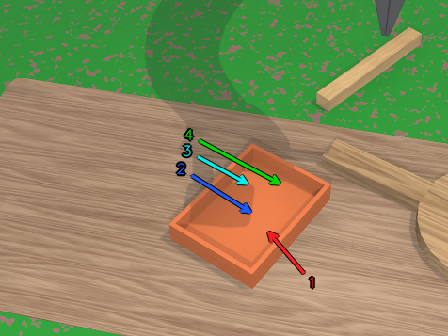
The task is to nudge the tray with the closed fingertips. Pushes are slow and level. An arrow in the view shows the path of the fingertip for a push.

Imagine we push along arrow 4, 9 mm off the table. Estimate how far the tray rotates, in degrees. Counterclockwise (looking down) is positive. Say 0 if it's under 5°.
-28
